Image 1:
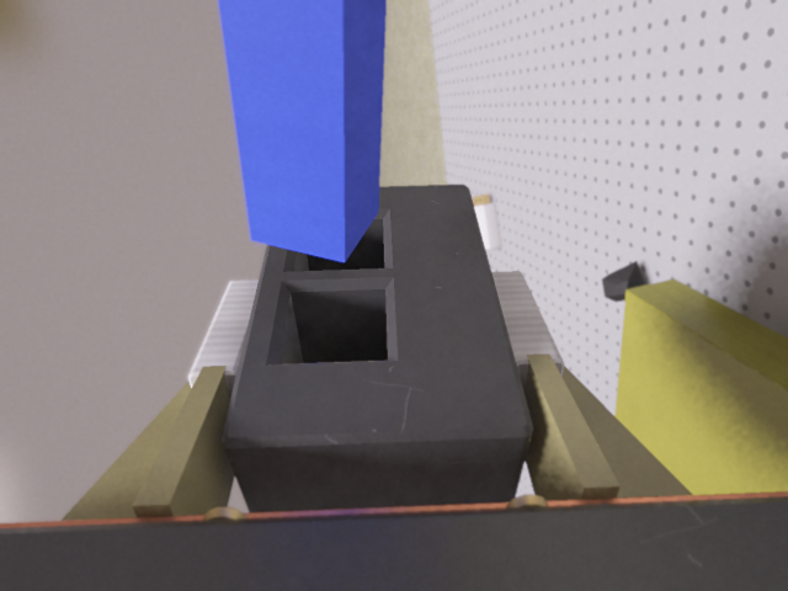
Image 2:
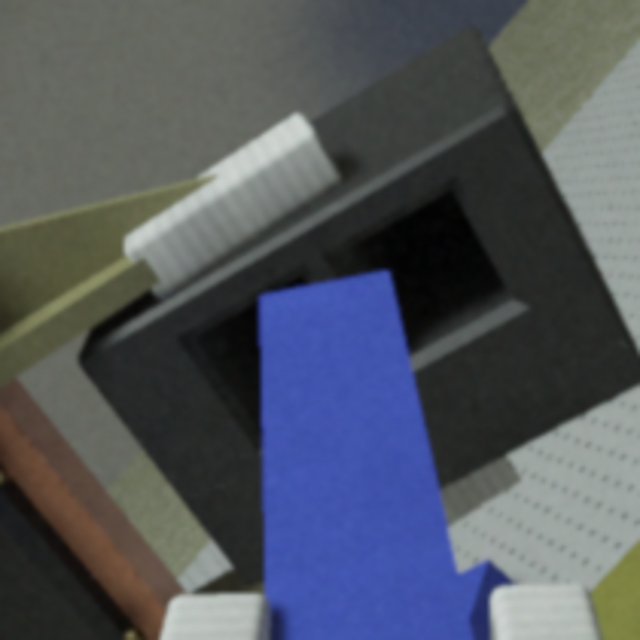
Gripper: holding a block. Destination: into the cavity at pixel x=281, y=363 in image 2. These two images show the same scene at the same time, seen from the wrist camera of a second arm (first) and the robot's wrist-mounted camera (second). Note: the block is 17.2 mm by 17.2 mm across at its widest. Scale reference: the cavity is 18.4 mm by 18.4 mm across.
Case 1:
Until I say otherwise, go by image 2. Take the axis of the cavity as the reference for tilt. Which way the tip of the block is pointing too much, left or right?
It points too much to the left.

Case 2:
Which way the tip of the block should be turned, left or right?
It should be turned to the right.

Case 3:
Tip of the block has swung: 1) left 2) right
1

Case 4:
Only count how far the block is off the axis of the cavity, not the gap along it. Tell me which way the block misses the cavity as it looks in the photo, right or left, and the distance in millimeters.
Right, 8 millimeters

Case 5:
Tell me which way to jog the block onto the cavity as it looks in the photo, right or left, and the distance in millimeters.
Left, 8 millimeters

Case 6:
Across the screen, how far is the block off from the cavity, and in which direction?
8 mm to the right

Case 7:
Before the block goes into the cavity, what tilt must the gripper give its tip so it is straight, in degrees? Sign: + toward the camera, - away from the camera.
-2°

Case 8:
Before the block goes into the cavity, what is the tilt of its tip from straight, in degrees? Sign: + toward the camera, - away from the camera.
+2°

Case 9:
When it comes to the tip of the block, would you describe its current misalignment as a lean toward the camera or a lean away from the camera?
Toward

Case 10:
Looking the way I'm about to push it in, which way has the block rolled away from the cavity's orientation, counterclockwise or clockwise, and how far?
Clockwise, 20°.

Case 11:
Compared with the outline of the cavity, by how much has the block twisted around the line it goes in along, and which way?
Clockwise, 20°.

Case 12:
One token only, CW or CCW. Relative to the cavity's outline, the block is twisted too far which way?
CW

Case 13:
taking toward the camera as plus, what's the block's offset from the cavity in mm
+9 mm

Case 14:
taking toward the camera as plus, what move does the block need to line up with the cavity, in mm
-9 mm
